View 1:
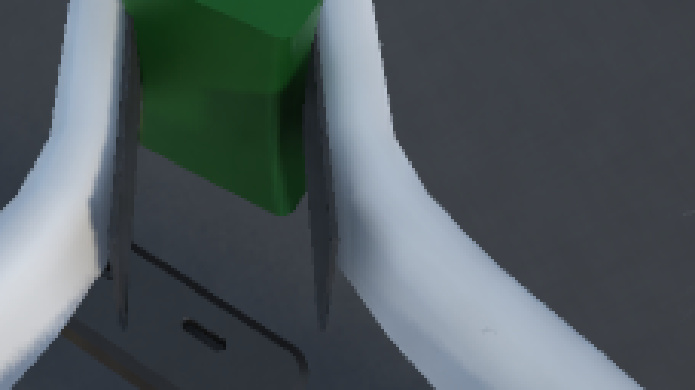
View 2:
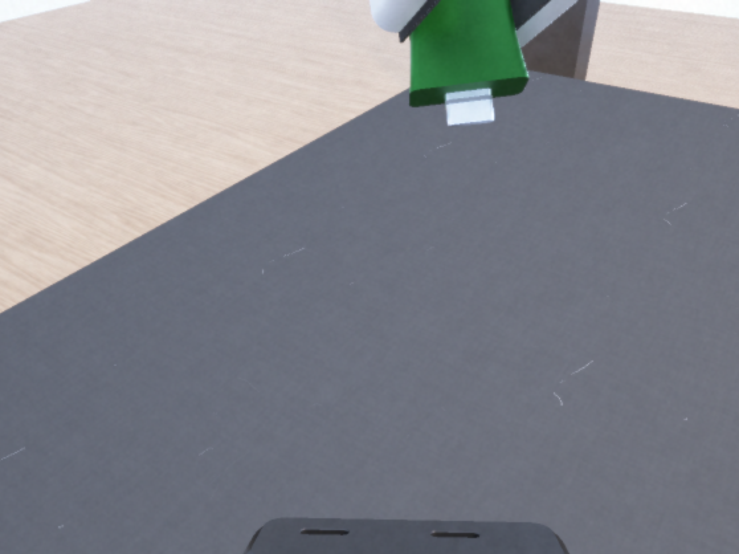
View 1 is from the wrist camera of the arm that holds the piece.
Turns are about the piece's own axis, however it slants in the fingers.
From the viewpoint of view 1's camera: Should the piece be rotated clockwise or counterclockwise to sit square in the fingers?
counterclockwise

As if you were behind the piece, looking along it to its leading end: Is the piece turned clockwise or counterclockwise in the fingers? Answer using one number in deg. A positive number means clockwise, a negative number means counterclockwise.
32
